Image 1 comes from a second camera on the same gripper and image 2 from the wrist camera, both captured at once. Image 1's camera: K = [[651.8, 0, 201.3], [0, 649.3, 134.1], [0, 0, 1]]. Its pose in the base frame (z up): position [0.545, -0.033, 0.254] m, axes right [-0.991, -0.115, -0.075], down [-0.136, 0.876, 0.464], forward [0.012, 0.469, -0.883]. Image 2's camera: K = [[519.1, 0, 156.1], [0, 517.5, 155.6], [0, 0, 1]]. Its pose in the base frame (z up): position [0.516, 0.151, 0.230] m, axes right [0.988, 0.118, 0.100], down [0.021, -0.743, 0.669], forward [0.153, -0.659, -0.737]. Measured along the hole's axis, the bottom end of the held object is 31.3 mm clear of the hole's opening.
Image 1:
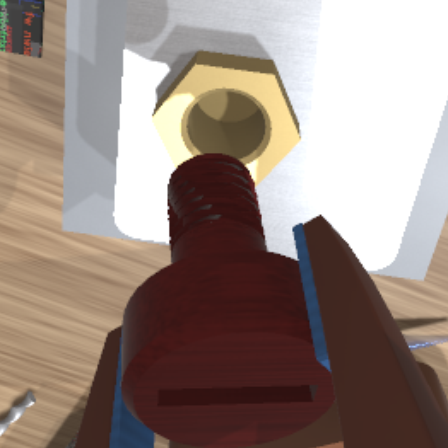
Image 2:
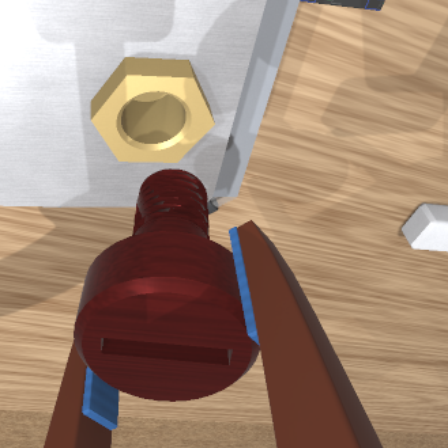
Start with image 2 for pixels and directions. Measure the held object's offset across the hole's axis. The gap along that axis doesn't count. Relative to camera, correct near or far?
Near
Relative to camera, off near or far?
Far
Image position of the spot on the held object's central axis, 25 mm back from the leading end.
(170, 257)
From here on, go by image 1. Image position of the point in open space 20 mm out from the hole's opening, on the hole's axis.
(222, 167)
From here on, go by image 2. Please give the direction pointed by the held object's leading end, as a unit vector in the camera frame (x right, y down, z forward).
[0.05, -0.54, 0.84]
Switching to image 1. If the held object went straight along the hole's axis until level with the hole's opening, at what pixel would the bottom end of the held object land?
(217, 122)
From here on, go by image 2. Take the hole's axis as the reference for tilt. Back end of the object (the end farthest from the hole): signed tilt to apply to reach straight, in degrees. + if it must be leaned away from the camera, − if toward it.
11°
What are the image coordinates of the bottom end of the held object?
(172, 195)
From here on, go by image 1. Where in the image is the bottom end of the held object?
(210, 184)
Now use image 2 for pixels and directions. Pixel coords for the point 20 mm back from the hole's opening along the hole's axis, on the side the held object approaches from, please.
(160, 163)
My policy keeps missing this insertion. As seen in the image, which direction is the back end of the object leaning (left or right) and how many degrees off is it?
Left, 7 degrees
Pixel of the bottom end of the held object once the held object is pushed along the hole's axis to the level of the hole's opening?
(161, 126)
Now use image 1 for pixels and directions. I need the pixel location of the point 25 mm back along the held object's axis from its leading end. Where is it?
(221, 268)
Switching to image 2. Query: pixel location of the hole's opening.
(154, 122)
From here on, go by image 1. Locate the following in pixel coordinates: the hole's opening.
(225, 129)
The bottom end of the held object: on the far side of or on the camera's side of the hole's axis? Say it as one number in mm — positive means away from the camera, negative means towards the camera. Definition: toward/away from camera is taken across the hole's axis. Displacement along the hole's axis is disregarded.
-1.8
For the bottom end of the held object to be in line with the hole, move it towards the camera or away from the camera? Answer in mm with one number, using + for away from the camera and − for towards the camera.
1.8
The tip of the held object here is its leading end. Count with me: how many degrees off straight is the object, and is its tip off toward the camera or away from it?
9 degrees, toward the camera.
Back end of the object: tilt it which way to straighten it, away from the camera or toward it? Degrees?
Toward the camera, 9°
